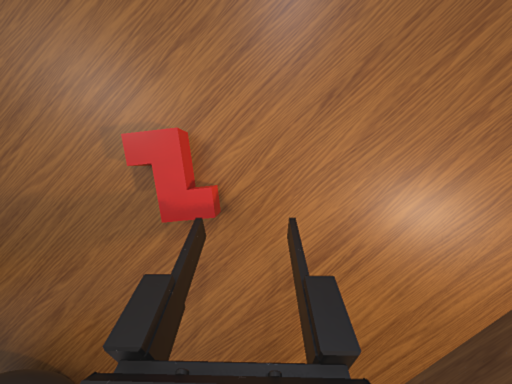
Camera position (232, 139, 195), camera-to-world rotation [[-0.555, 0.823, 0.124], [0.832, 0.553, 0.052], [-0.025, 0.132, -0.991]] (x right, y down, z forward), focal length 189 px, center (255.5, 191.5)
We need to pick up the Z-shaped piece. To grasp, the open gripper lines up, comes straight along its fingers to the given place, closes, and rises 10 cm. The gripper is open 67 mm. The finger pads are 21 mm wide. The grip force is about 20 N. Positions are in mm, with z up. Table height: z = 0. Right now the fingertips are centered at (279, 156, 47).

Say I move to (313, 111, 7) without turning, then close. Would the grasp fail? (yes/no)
no
